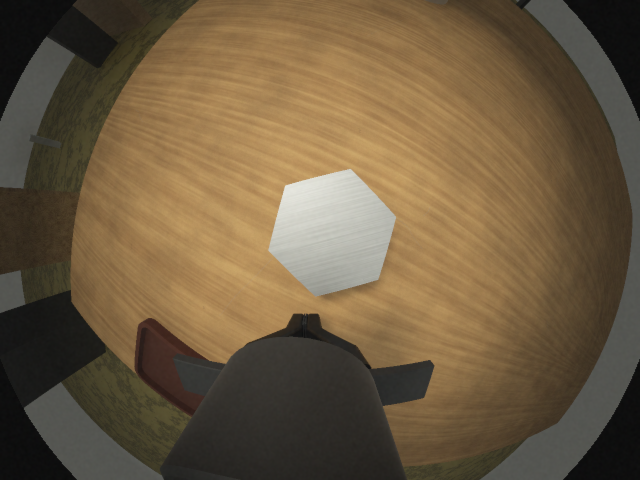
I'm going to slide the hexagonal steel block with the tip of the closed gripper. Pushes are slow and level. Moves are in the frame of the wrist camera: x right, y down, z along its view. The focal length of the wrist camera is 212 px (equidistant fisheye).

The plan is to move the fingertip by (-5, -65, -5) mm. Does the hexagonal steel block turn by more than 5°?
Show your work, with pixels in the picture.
The push goes from (306, 326) to (296, 236).
In the picture, it goes mostly up.
The center of mass is at (332, 232).
The push's line passes left of the center of mass.
Pushing up, left of the center of mass, turns it clockwise.
Answer: Yes.
